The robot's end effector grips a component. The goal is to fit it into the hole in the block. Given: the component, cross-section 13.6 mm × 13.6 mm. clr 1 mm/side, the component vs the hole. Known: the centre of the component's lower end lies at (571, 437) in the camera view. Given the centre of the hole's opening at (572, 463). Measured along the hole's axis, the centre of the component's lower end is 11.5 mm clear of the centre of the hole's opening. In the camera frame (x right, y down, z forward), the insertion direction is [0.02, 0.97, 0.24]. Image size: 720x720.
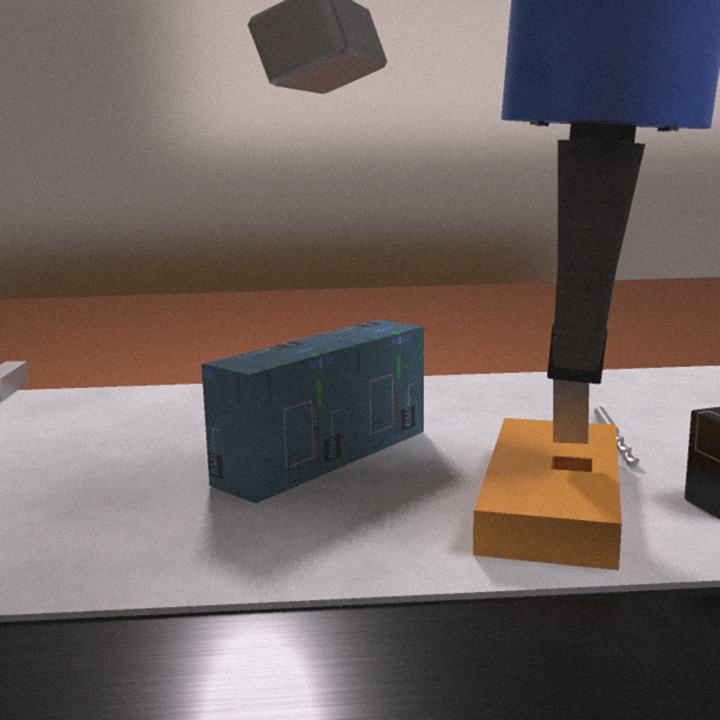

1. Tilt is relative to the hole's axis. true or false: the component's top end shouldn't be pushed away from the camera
false
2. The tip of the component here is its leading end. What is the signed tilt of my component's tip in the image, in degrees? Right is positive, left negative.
2°
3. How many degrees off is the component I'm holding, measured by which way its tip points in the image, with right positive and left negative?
2°
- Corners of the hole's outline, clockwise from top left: (553, 455), (592, 458), (591, 472), (551, 469)
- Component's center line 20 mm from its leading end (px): (571, 390)
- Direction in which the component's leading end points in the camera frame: [0.06, 0.96, 0.29]
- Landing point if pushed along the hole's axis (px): (569, 464)
